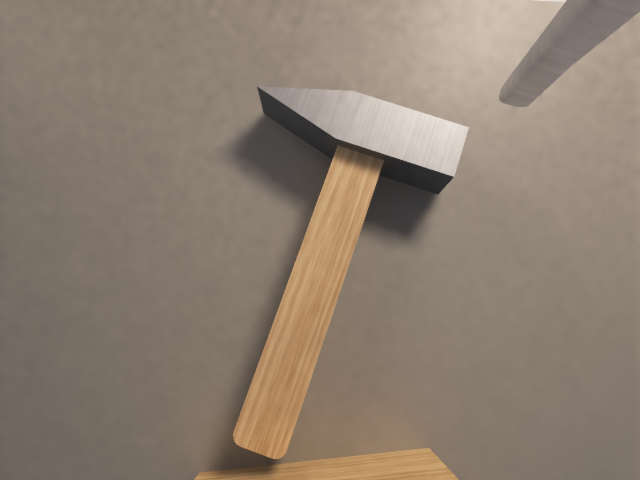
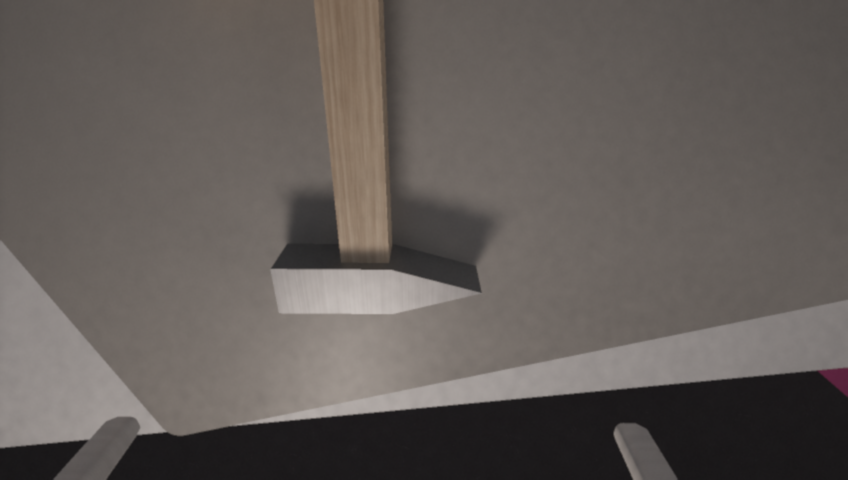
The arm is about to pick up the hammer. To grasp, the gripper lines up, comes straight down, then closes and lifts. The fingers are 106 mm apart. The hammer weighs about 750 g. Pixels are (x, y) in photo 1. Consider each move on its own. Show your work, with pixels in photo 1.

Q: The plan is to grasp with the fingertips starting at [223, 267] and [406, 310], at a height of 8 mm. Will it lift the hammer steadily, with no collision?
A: Way in: clear.
The fingers overlap it by 15 mm from their tips.
Width at the pads: 27 mm
Once gripped, the pads press on it about 5° from head-on.
Weight: about 750 g
Center of mass: [369, 149], 87 mm horizontally from the middle of where it's gripped
That's more twist than the pads can resist.
Answer: No.

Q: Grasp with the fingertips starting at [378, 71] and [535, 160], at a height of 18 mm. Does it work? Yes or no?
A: Way in: clear.
Between the pads: nothing. They close 8 mm to the side of it.
Answer: No
